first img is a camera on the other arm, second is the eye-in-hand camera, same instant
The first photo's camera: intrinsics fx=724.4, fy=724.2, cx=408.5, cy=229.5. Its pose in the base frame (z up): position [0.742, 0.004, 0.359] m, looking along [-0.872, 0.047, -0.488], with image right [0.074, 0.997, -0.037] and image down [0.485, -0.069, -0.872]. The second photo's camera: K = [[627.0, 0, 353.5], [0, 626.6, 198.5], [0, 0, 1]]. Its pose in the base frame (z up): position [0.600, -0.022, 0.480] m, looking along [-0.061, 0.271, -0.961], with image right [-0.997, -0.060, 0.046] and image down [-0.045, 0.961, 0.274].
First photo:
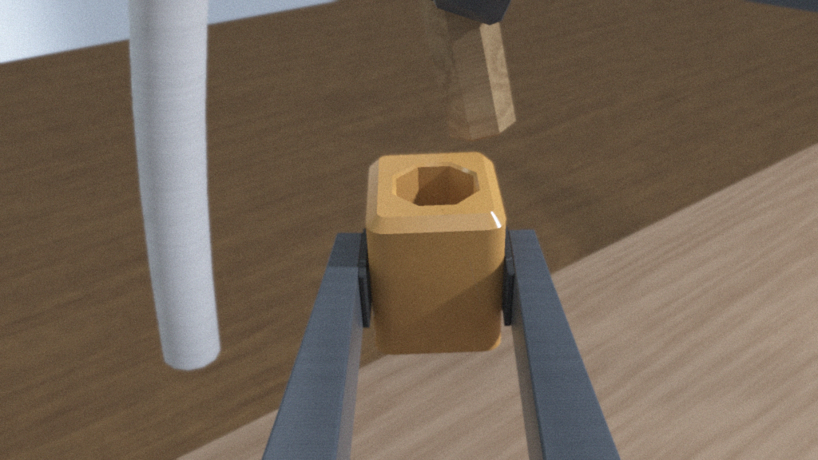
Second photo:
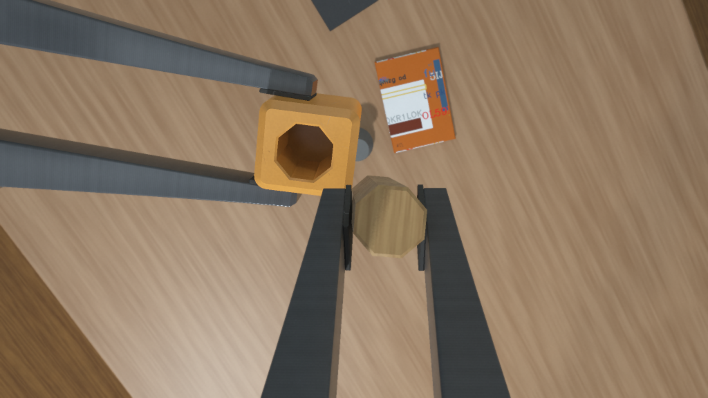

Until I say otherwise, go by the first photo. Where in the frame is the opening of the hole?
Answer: (435, 182)
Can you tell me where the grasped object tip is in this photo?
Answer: (481, 125)
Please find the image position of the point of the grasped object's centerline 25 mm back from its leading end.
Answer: (460, 23)
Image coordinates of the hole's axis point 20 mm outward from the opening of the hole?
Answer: (433, 93)
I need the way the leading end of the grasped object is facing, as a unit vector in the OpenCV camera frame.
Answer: [0.23, 0.82, 0.52]
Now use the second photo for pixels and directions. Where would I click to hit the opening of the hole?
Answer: (304, 152)
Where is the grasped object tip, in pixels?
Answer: (375, 201)
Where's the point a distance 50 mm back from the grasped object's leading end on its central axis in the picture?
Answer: (388, 218)
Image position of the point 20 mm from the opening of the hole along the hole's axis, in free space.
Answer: (297, 167)
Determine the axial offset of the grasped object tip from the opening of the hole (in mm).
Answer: 2 mm
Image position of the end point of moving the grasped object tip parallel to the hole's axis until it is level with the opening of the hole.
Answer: (375, 200)
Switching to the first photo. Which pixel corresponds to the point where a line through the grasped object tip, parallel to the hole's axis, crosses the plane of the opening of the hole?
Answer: (481, 132)
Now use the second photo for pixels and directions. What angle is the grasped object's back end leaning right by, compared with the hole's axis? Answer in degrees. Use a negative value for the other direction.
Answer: 3
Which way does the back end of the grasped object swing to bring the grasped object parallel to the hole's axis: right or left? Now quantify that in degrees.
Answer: left, 3°
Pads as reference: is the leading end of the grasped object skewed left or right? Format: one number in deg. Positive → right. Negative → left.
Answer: -4
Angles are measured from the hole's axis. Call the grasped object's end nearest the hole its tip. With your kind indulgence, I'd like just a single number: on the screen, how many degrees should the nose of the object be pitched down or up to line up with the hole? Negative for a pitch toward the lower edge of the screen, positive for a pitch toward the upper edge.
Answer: +11°
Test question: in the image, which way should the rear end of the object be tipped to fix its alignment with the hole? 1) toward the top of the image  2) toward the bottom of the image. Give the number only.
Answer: 2
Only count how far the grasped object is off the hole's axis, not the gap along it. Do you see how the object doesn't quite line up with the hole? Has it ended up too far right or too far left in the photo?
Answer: It's ended up too far right.
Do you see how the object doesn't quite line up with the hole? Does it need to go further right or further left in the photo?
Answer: It needs to go further left.
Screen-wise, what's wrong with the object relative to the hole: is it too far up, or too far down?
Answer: It's too far down on the screen.
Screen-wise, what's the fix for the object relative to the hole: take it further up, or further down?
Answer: Take it further up on the screen.
